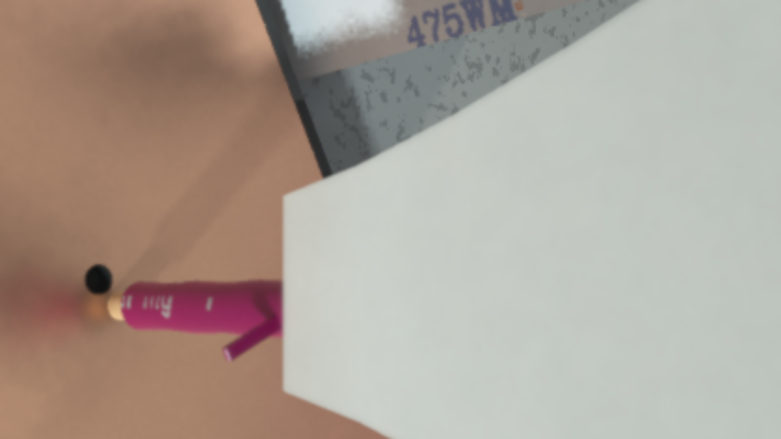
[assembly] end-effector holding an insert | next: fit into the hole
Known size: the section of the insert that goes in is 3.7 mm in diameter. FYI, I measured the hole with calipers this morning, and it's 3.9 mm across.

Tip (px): (120, 305)
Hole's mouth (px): (98, 279)
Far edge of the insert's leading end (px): (132, 305)
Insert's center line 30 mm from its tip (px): (259, 308)
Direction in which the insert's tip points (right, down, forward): [-0.57, 0.00, 0.82]
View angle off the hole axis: 25.5°
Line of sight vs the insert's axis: 28.8°
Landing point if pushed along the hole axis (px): (117, 305)
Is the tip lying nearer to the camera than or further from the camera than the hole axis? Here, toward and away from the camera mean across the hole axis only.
Further
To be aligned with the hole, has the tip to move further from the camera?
No
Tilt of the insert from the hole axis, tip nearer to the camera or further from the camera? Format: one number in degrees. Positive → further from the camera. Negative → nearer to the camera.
-2.3
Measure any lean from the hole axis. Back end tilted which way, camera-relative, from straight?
Away from the camera.
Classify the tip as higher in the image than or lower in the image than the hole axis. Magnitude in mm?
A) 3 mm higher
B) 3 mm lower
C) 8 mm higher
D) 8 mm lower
B
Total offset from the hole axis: 4 mm
